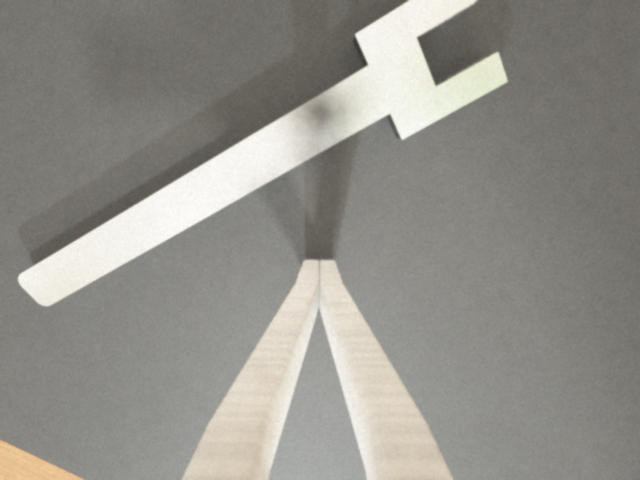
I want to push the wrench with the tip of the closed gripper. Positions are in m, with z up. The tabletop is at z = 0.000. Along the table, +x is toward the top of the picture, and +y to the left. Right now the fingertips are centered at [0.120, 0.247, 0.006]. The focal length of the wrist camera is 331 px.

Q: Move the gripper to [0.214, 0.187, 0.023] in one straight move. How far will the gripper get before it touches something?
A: All the way

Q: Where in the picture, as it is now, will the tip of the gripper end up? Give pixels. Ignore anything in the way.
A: [529, 3]

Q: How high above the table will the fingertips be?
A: 0.023 m
